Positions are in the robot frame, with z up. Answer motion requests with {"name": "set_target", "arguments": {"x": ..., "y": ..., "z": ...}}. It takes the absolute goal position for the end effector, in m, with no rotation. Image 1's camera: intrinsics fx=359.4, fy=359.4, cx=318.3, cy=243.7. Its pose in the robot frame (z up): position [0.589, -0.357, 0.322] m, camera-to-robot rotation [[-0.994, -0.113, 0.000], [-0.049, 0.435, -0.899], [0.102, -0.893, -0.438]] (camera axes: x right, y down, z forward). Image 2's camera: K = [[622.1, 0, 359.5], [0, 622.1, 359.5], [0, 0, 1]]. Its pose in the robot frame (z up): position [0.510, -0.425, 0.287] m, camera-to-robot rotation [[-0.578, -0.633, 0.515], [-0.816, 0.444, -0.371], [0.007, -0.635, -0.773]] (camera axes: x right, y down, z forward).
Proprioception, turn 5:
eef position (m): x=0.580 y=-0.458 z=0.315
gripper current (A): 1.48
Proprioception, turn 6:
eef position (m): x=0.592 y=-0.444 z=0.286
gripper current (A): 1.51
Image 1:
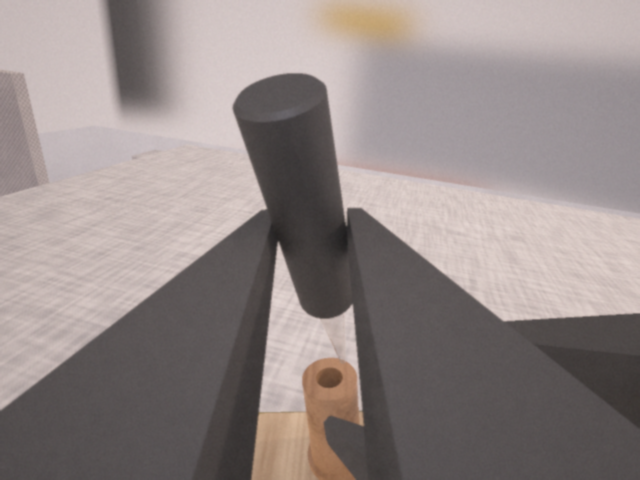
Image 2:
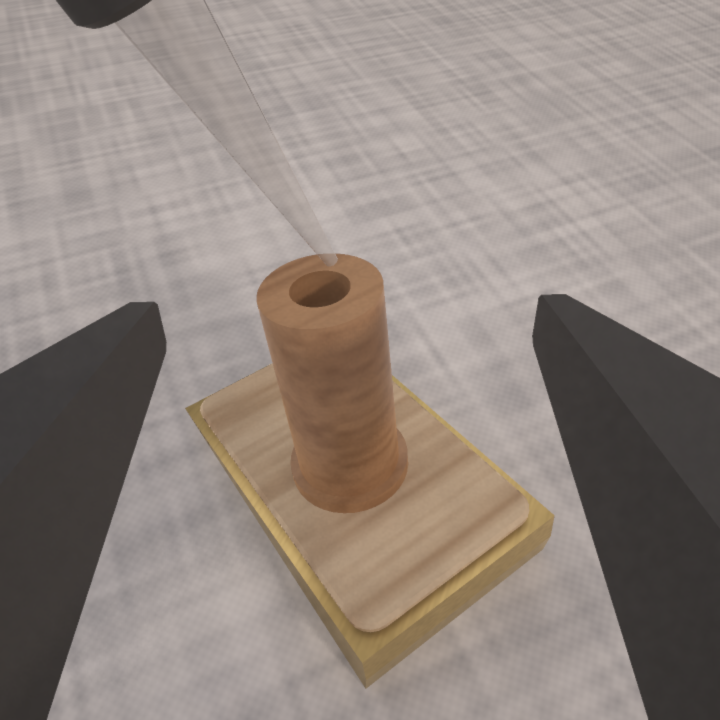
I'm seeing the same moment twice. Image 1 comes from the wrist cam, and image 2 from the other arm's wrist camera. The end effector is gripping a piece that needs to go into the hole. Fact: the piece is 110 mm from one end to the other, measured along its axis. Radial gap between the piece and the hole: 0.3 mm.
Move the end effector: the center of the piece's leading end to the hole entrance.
{"name": "set_target", "arguments": {"x": 0.596, "y": -0.444, "z": 0.276}}
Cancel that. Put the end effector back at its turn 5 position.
{"name": "set_target", "arguments": {"x": 0.580, "y": -0.458, "z": 0.315}}
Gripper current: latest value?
1.51 A
